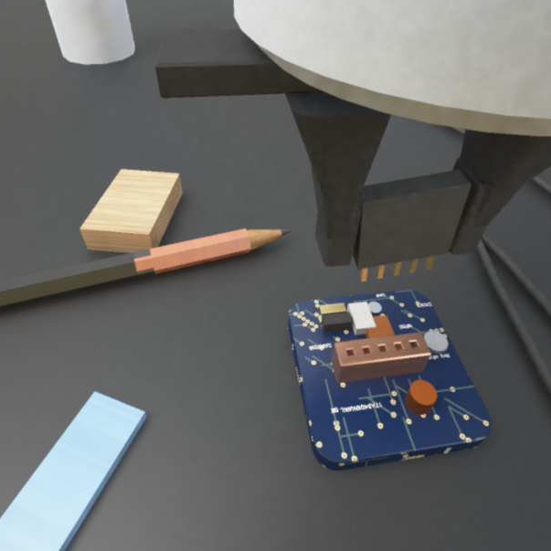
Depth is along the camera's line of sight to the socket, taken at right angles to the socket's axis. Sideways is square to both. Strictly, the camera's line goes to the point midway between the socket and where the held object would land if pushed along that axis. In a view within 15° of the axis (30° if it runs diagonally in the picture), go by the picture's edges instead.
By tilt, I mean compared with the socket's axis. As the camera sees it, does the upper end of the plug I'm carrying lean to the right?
No
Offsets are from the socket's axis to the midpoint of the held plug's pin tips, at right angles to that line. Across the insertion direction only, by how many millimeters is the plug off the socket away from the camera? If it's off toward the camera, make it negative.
+15.4 mm
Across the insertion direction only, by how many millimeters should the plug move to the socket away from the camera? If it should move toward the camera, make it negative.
-15.4 mm
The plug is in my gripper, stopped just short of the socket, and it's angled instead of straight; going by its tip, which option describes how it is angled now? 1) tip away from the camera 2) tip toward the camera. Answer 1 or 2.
1
